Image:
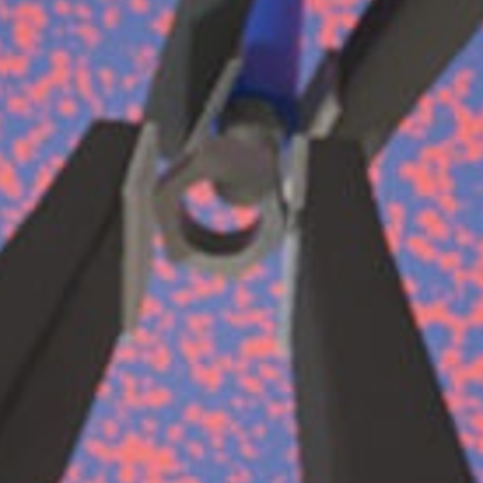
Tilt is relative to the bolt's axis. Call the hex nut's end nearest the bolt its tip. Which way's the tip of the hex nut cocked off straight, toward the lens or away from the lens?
Away

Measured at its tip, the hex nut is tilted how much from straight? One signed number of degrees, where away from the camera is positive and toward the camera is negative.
+9°

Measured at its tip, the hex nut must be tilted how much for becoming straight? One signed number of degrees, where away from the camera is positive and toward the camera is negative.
-9°

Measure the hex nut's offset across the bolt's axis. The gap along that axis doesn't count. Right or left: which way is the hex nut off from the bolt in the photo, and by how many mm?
Left, 1.9 mm
